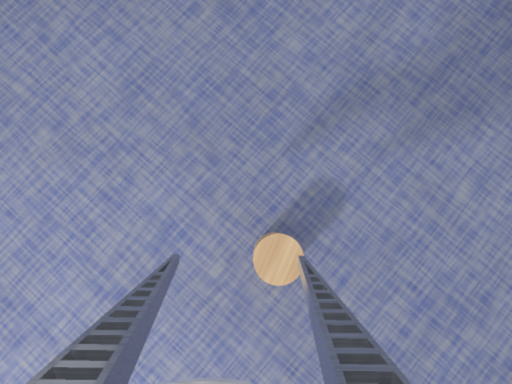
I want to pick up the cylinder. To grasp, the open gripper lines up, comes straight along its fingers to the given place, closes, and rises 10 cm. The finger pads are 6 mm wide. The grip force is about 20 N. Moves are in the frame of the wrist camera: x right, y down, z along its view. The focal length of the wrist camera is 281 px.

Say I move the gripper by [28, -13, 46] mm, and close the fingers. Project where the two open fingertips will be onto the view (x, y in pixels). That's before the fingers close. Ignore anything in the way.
[229, 228] and [323, 229]

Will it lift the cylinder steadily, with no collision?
No

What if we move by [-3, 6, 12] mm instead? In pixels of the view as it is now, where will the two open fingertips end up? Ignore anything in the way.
[179, 262] and [290, 264]

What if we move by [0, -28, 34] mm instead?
[191, 211] and [291, 212]

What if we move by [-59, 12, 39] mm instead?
[117, 261] and [215, 262]

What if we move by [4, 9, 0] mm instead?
[185, 272] and [303, 273]
